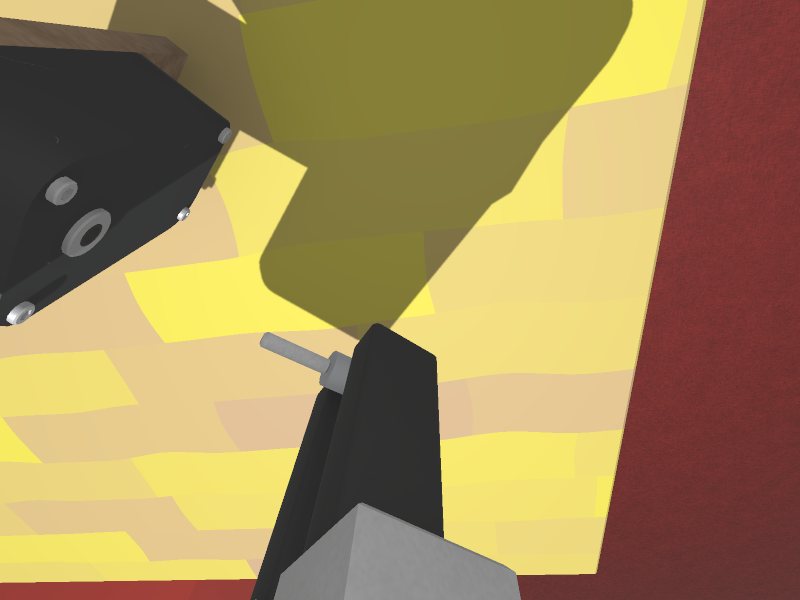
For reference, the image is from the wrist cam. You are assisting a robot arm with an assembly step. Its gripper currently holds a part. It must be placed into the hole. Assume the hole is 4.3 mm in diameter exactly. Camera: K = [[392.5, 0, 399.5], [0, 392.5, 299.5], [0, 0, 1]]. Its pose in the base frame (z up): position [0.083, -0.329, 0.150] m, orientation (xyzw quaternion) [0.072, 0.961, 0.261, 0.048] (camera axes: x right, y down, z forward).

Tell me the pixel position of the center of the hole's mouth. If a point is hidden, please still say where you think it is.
(91,235)
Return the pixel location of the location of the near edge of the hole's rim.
(87,232)
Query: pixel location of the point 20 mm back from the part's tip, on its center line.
(335,370)
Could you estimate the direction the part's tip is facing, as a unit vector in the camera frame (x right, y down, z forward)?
[-0.83, -0.45, -0.33]
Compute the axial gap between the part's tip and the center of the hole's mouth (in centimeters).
4.2 cm
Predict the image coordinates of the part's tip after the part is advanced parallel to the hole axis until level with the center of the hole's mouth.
(90,233)
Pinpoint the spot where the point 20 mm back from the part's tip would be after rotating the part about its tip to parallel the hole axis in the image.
(330,379)
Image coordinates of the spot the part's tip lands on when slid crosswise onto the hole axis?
(261,338)
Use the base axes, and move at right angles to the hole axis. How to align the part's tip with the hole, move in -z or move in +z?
-z
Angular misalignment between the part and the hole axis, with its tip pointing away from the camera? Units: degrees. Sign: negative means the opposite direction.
-1
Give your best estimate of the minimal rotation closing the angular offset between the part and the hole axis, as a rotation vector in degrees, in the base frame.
[4, 4, -5]
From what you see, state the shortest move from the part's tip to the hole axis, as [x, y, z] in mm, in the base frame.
[0.6, 0.5, -0.6]
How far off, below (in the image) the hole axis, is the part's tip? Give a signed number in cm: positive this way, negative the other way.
0.0
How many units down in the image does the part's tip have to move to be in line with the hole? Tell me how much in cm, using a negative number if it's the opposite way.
0.0
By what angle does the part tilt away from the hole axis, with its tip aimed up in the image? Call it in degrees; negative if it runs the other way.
-7
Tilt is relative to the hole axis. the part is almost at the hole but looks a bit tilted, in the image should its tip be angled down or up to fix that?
its tip should be angled up.
